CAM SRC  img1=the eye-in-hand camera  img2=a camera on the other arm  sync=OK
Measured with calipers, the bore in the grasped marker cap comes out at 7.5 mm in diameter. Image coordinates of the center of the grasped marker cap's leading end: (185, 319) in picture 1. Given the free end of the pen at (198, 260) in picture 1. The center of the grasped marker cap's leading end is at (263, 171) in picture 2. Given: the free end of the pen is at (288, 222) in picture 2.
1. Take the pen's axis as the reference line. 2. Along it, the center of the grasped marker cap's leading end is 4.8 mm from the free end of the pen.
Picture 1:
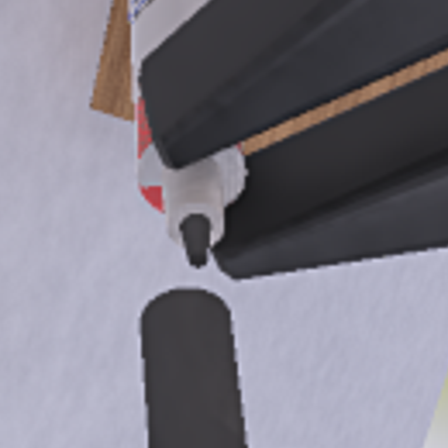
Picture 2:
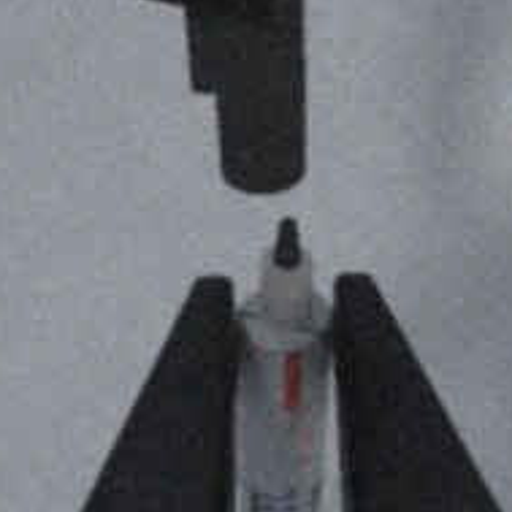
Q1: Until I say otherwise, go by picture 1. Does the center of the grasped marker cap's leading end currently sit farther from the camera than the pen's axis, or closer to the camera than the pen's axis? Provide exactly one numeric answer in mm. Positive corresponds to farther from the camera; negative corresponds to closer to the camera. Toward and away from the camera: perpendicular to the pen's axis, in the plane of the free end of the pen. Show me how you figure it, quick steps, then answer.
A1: Picture 1: leading end at (185, 319), pen at (198, 260)
Picture 2: leading end at (263, 171), pen at (288, 222)
Let g be the gap along the axis, d the offset away from picture 1's camera, and s the offset to the right in picture 1
s ≈ -1.8 mm
In picture 1 it looks 5.8 mm out along the axis: 0.64 g + 0.77 d + 0.01 s = 5.8
In picture 2 it looks -2.9 mm across the axis (right is positive): -0.95 d - 0.3 s = -2.9
Solving: g = 4.7 mm, d = 3.6 mm
Final answer: 3.6

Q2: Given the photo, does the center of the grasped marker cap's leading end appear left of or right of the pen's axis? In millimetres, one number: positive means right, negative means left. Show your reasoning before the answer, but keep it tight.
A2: Leading end at (185, 319), pen at (198, 260)
Gap along the axis ≈ 4.8 mm
Pushed straight on, it lands at (183, 288)
Its miss has a component of 17.0 px left
Scale that way ≈ 9.64 px/mm
Offset = 17.0 / 9.64 = 1.8 mm
Final answer: -1.8

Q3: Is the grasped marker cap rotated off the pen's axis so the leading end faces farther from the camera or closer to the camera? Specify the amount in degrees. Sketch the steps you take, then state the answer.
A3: Leading end at (185, 319)
10 mm back along its center line: (192, 391)
If it were straight, that would be at (190, 389)
The difference has a component of 2.6 px farther from the camera
At about 7.3 px/mm, that's 2.6 / 7.3 = 0.4 mm
Its tail end leans asin(0.4 / 10) = 2° that way, so its leading end points closer to the camera
Final answer: 2° closer
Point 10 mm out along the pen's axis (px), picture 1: (203, 327)
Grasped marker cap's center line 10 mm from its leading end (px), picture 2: (260, 91)
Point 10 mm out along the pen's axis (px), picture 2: (290, 146)
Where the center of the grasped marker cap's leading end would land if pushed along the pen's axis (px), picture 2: (263, 206)
